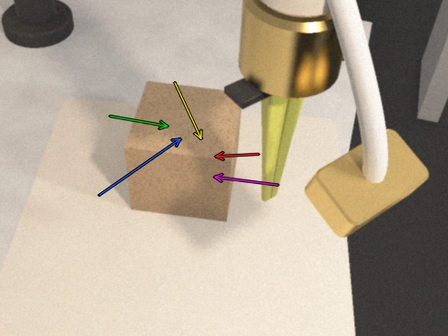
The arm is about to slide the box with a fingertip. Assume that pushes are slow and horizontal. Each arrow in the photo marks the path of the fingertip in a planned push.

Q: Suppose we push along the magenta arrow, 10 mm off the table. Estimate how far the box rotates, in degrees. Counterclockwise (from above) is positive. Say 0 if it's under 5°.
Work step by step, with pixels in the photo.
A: The push goes from (277, 185) to (214, 177).
In the photo, it goes mostly left.
The center of mass is at (186, 151). Projected to the push's height, it's at (186, 174).
The push's line passes through the center of mass.
Pushing left, through the center of mass, slides it with almost no turn.
Answer: 0
